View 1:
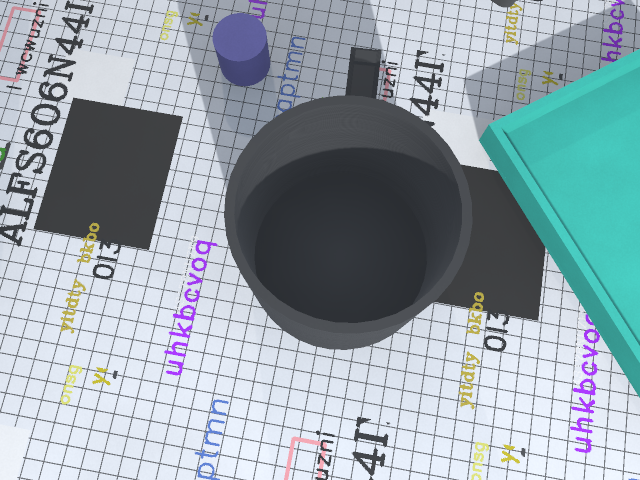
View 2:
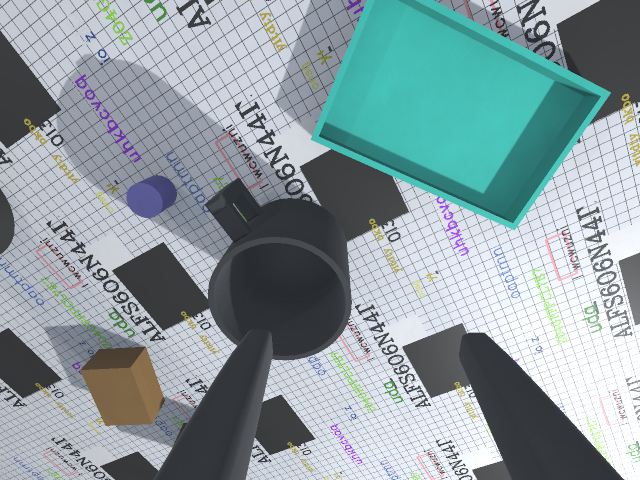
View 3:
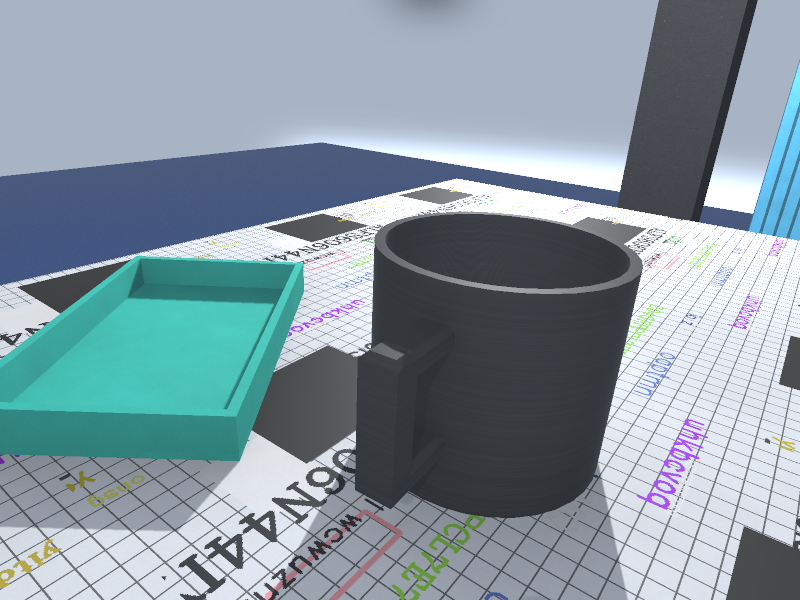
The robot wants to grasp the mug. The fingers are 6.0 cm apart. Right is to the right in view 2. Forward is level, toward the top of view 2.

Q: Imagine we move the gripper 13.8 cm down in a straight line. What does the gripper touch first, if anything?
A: The mug
